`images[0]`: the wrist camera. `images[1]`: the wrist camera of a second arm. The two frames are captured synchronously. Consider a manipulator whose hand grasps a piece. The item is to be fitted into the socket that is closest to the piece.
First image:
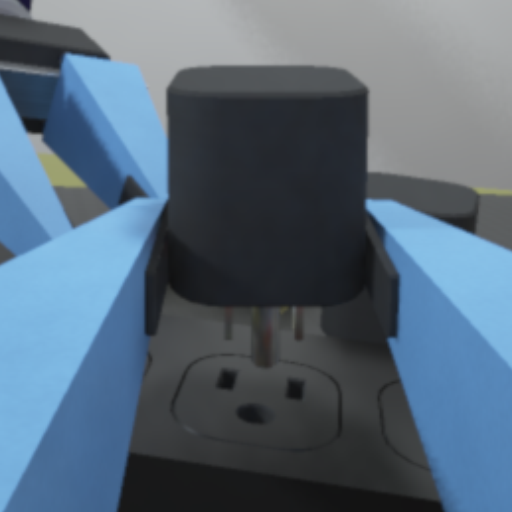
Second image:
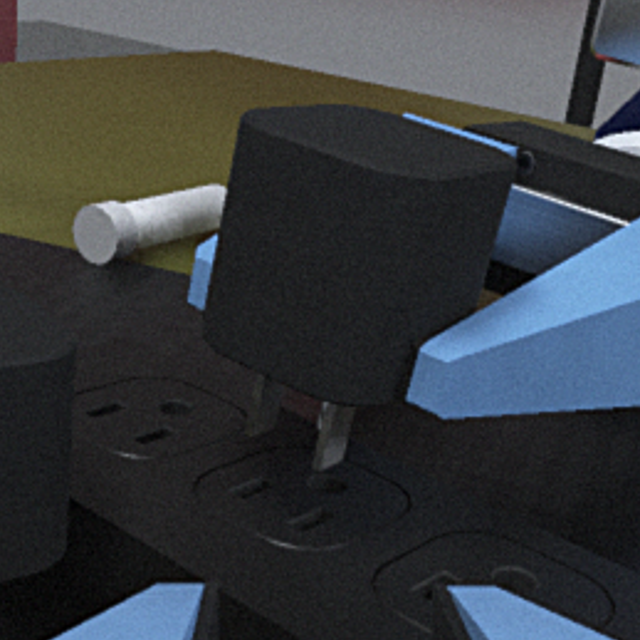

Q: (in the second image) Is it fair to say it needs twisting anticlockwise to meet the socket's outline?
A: No
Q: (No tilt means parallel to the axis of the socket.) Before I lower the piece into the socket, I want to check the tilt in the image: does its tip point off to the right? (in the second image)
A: No
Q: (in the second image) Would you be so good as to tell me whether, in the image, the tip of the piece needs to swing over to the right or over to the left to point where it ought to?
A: It needs to swing 5° over to the right.
